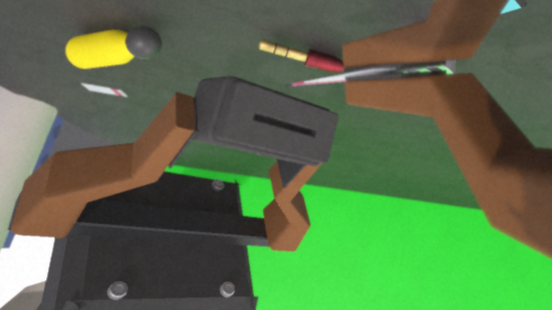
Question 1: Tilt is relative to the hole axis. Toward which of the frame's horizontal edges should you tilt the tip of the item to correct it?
Toward the top edge
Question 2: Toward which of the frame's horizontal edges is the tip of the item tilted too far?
Toward the bottom edge
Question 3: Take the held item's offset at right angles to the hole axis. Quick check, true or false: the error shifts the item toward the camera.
False
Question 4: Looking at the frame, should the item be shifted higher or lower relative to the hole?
Lower
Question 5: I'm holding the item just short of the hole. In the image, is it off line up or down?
up
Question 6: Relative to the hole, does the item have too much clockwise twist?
No.
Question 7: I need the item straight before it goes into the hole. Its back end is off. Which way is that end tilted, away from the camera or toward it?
Toward the camera.
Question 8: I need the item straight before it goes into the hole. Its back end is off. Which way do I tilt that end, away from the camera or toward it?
Away from the camera.
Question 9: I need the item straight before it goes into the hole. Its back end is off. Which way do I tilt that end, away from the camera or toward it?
Away from the camera.
